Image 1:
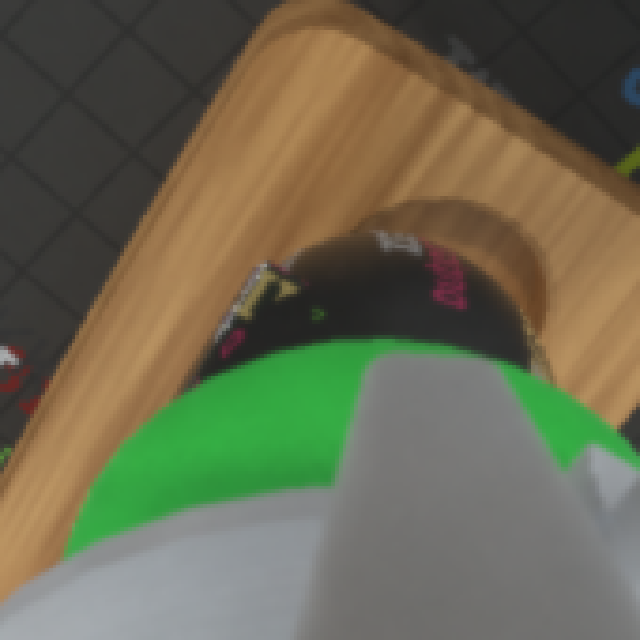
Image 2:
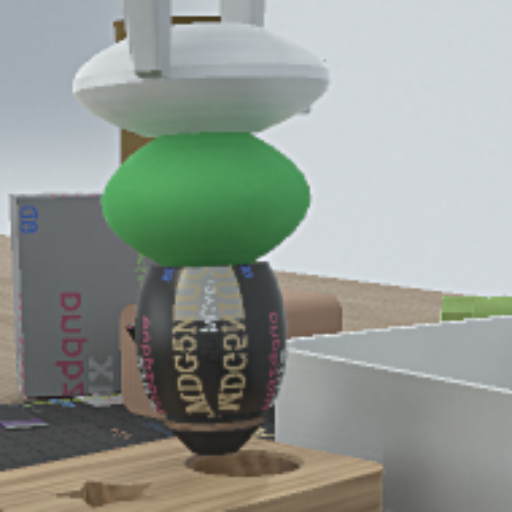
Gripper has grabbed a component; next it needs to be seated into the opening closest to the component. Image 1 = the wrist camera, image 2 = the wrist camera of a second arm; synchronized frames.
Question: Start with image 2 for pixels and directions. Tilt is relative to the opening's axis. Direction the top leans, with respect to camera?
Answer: Away from the camera.
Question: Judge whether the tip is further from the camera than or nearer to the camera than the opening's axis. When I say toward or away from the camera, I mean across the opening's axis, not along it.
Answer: Further
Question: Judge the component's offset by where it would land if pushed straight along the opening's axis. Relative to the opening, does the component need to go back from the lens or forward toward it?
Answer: Forward toward the lens, 1.9 mm.
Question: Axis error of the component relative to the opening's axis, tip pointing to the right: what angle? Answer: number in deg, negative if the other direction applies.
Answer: 2
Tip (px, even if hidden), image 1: [376, 317]
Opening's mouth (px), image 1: [436, 312]
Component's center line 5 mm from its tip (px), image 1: [376, 338]
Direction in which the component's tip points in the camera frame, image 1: [0.00, -0.51, 0.86]
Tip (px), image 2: [215, 451]
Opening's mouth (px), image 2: [244, 462]
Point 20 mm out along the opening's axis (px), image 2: [244, 367]
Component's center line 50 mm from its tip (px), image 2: [206, 207]
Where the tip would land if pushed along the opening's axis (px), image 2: [215, 460]
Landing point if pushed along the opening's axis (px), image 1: [375, 308]
